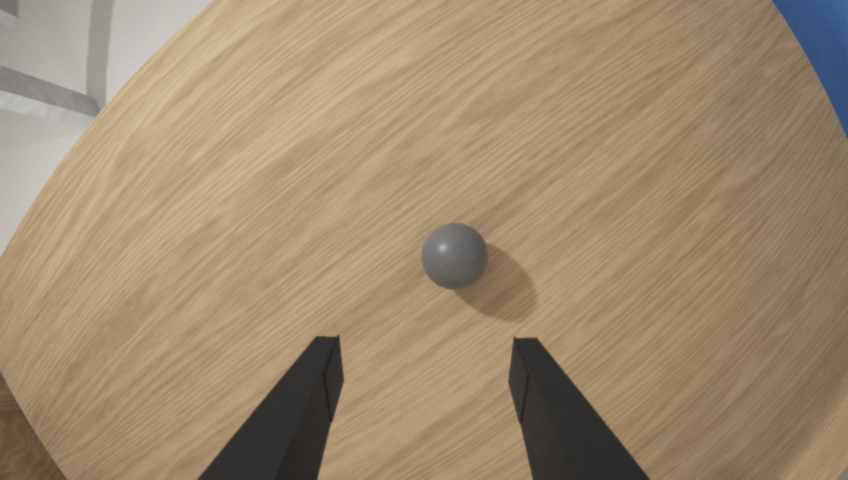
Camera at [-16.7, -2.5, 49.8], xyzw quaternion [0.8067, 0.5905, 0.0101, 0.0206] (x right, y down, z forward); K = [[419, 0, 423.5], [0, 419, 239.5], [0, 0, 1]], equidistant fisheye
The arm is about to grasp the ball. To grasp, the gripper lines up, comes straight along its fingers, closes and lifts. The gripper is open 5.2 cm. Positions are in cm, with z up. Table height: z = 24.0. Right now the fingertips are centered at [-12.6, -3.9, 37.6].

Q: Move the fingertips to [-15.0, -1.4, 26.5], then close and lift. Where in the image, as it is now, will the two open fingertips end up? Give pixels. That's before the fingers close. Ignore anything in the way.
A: [408, 243] and [501, 244]

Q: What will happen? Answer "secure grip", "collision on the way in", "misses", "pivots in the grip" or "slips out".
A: secure grip
